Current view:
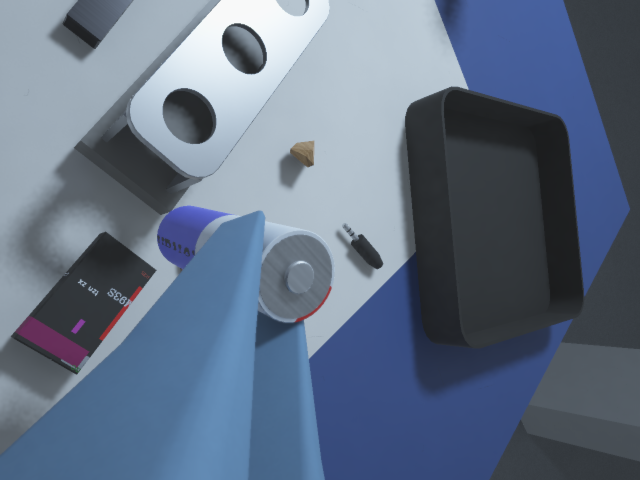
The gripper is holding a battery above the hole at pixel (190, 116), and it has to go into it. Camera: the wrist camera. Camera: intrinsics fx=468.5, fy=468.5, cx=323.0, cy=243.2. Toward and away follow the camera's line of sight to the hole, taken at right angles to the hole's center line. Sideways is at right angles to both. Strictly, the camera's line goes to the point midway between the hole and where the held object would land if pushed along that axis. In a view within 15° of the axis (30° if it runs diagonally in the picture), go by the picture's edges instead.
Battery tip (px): (188, 236)
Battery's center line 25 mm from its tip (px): (217, 247)
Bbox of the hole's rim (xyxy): [162, 88, 216, 144]
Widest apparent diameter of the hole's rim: 61 px
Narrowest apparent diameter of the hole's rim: 49 px
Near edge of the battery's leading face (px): (159, 250)
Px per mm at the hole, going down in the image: 2.8
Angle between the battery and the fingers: 38°
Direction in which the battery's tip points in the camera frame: [-0.58, -0.14, 0.80]

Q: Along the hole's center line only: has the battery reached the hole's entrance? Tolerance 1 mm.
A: No
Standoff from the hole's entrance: 16 mm
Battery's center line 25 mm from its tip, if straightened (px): (221, 229)
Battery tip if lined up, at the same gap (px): (208, 103)
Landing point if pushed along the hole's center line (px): (171, 240)

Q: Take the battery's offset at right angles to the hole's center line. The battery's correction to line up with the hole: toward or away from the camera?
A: Away

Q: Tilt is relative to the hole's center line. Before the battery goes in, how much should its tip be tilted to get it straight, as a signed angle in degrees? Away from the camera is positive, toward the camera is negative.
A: -9°

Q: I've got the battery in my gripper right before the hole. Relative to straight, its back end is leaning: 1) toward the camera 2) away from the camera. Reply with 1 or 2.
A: 1

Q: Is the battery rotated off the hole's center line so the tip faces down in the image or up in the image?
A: Up

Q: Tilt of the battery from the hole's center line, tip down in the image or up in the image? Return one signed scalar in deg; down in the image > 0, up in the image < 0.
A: -9
